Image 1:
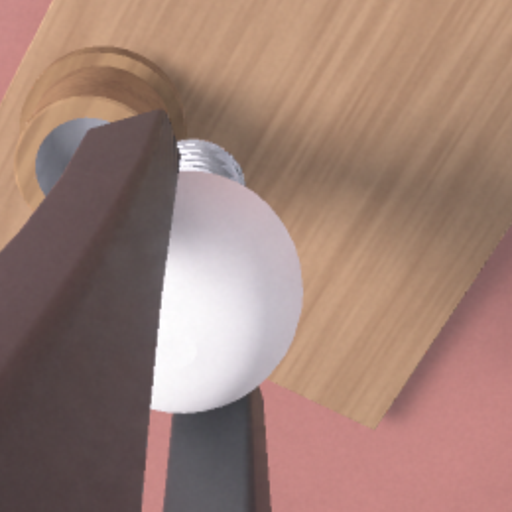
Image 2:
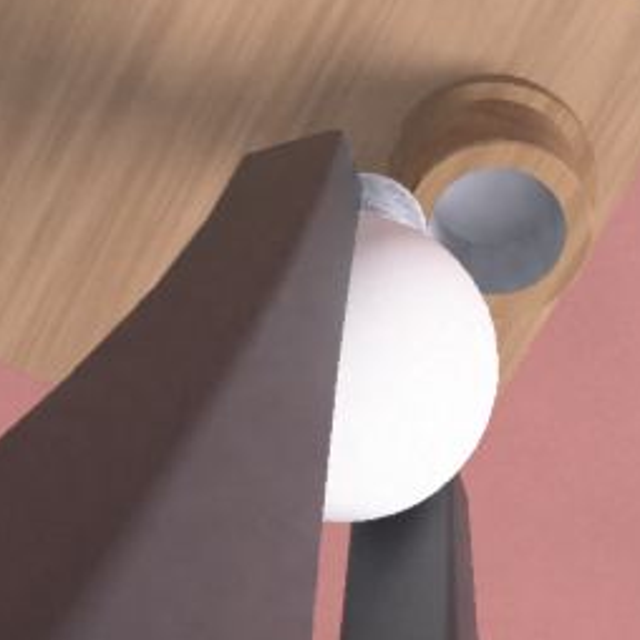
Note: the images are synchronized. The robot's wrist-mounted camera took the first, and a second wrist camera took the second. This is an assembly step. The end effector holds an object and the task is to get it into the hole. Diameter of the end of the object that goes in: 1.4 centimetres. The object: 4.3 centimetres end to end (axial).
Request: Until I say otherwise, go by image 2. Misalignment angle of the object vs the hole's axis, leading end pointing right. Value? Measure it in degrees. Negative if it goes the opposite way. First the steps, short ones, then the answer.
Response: Leading end at (362,229)
30 mm back along its center line: (346,363)
If it were straight, that would be at (346,363)
The difference has a component of 0.0 px left
At about 11.69 px/mm, that's 0.0 / 11.69 = 0.0 mm
Its back end leans asin(0.0 / 30) = 0° that way
Answer: 0
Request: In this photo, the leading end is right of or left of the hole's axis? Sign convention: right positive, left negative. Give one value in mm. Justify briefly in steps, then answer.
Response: Leading end at (362,229), hole at (497,232)
Gap along the axis ≈ 2.5 mm
Pushed straight in, it lands at (363,221)
Its miss has a component of 133.7 px left
Scale that way ≈ 9.27 px/mm
Offset = 133.7 / 9.27 = 14.4 mm
Answer: -14.4
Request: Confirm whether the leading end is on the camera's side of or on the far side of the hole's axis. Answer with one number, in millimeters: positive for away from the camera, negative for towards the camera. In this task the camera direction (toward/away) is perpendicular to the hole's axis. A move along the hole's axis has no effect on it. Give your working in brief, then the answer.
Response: Image 2: leading end at (362,229), hole at (497,232)
Image 1: leading end at (193,184), hole at (89,169)
Let g be the gap along the axis, d the offset away from image 2's camera, and s the offset to the right in image 2
s ≈ -14.4 mm
In image 2 it looks -1.8 mm out along the axis: 0.38 g + 0.92 d + 0.11 s = -1.8
In image 1 it looks -2.5 mm out along the axis: 0.39 g - 0.87 d + 0.31 s = -2.5
Solving: g = 2.3 mm, d = -1.2 mm
Answer: -1.2
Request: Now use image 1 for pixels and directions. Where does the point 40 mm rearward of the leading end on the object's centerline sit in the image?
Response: (179,335)
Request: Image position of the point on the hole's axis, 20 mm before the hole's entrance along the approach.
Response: (68,230)
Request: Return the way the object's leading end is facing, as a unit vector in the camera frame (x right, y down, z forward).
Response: [0.00, -0.29, 0.96]
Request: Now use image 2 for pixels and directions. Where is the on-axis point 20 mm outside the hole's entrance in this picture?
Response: (506,313)
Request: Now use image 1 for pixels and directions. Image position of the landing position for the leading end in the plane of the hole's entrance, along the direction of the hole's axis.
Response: (194,177)
